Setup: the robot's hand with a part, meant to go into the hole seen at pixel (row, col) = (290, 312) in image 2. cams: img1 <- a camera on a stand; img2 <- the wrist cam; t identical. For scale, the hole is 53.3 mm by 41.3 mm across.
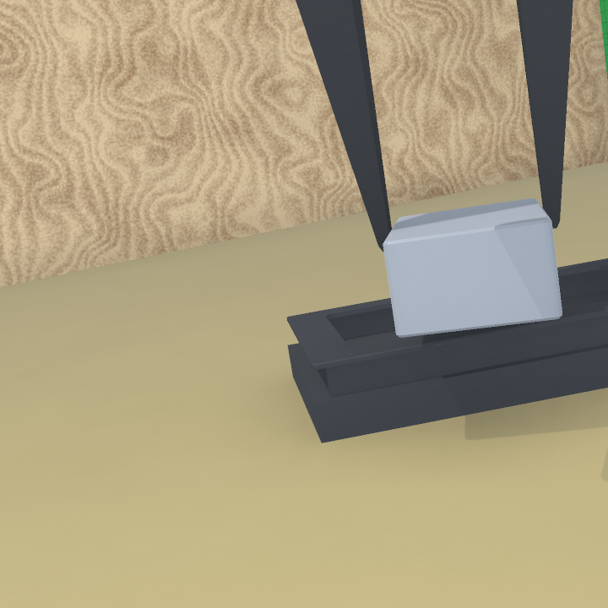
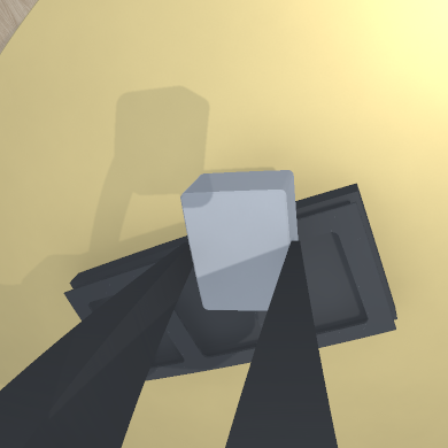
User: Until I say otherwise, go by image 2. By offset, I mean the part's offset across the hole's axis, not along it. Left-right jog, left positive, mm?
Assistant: -33 mm
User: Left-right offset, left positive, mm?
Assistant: 33 mm
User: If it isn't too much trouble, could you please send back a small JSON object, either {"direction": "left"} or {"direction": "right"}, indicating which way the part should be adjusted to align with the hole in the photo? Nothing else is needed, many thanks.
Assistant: {"direction": "right"}
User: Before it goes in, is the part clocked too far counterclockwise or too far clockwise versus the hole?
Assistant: clockwise
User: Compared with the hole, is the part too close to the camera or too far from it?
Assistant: Too close
